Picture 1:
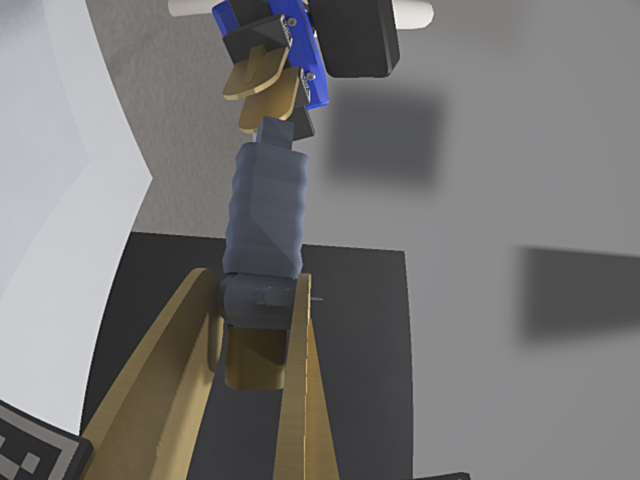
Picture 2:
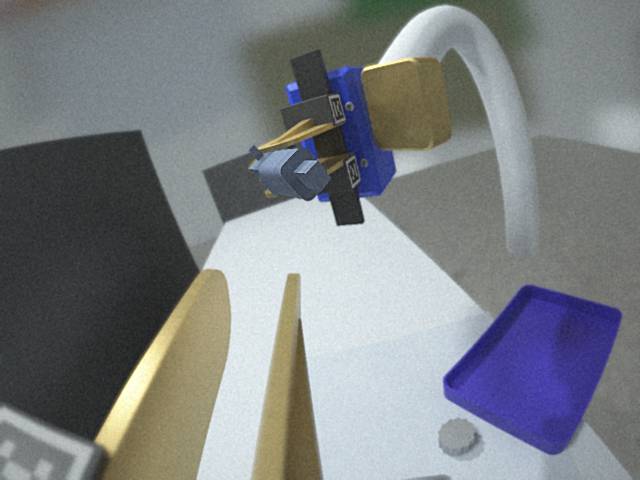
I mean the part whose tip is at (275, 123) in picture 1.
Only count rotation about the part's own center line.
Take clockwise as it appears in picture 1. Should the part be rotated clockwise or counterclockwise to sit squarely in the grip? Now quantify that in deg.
Counterclockwise, 26 degrees
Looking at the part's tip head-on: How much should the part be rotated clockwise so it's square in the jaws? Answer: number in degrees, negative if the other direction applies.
26
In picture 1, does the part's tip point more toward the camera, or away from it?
Away
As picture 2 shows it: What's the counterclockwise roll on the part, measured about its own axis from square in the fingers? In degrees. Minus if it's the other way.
26
